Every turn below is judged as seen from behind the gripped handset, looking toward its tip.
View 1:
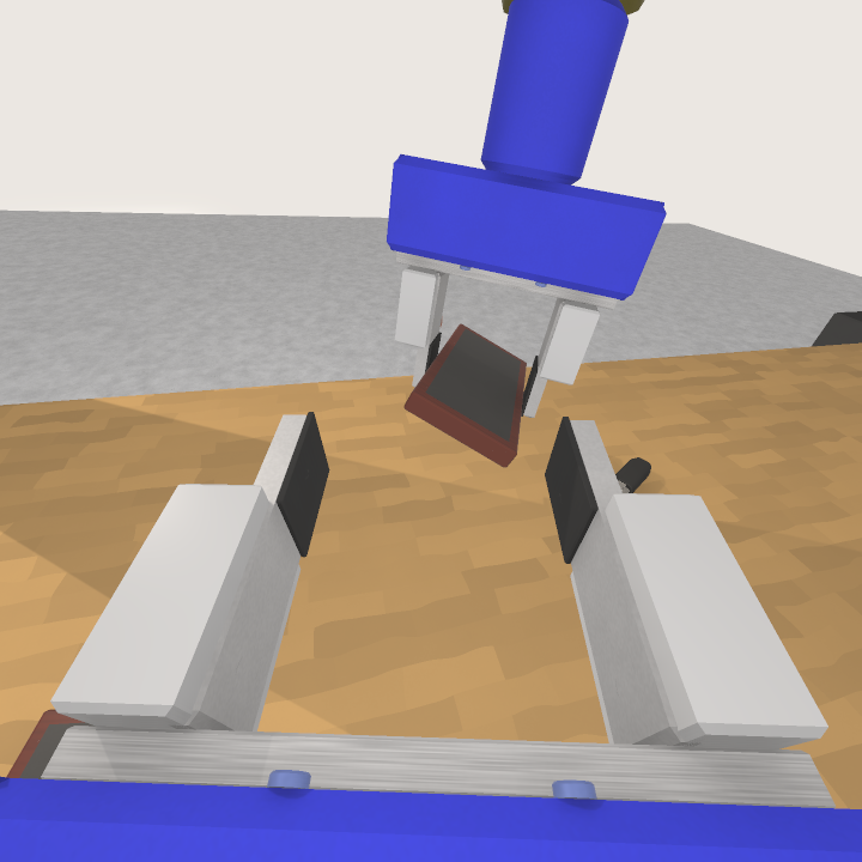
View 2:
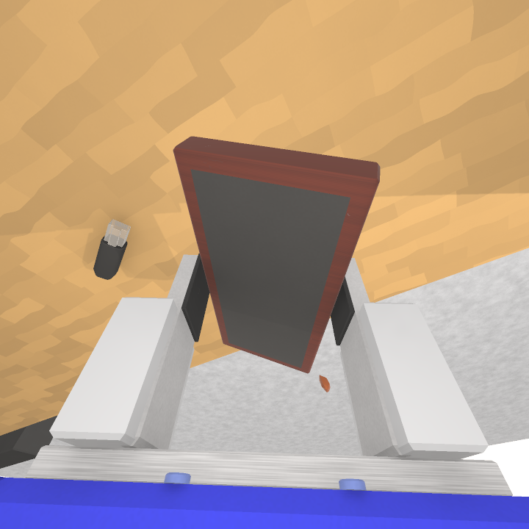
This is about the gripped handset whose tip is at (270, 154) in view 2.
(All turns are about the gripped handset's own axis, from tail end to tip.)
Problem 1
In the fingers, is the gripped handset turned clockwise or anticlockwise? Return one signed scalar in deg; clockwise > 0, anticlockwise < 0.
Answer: -18
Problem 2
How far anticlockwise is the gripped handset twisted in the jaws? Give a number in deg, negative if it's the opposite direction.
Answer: 18
